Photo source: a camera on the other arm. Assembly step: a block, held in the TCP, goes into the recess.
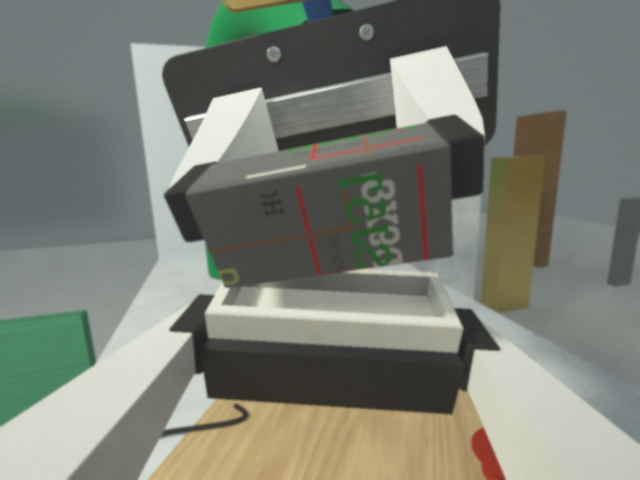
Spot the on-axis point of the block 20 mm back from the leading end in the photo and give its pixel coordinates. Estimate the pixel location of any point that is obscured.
(314, 163)
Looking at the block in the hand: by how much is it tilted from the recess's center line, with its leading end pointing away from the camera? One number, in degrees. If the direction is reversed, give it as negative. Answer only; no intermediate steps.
+5.3
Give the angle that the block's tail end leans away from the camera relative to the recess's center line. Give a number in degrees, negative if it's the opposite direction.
-5.3
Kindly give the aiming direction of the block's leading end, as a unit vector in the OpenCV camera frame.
[0.20, 0.85, 0.49]
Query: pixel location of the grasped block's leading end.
(334, 255)
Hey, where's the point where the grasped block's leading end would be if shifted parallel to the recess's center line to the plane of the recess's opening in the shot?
(333, 290)
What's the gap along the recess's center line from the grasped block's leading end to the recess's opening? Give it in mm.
8.6 mm
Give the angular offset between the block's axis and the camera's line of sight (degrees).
57.9°
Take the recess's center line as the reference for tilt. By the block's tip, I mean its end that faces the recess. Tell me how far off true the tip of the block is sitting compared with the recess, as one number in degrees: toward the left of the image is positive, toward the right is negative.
-12.9°
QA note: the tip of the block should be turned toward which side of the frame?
Left
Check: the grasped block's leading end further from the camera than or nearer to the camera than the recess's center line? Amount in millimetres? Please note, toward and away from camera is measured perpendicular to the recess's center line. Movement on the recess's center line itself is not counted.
nearer, 0.1 mm
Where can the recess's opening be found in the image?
(333, 290)
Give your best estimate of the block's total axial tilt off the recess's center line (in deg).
13.9°
